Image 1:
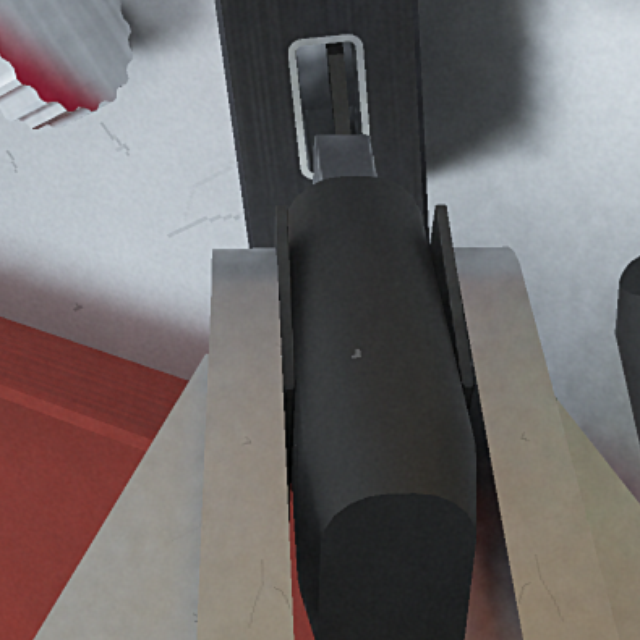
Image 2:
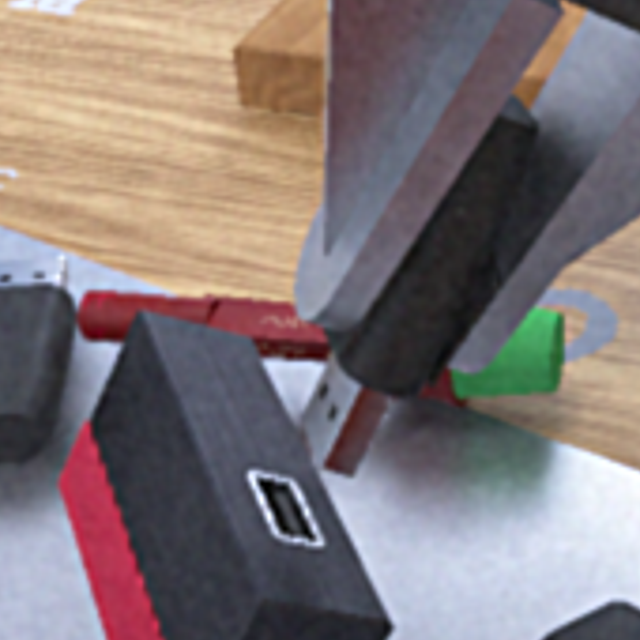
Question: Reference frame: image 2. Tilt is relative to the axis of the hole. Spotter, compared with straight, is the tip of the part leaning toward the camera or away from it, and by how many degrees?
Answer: Toward the camera, 2.2°

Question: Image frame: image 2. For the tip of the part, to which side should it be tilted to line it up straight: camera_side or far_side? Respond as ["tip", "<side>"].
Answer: ["tip", "far_side"]

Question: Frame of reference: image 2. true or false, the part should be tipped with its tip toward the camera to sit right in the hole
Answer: false

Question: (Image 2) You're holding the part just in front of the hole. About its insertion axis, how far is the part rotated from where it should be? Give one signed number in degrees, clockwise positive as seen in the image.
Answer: +6.6°

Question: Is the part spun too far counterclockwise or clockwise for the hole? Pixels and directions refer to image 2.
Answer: Clockwise

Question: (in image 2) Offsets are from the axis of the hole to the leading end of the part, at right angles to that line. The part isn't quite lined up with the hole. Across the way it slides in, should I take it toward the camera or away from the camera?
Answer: away

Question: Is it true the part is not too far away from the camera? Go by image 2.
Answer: Yes

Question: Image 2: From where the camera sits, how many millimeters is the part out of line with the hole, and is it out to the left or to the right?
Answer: 1.2 mm, to the right

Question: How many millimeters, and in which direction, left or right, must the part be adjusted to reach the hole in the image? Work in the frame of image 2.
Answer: 1.2 mm, left

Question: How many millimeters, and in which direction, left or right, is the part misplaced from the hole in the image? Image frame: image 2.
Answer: 1.2 mm, right
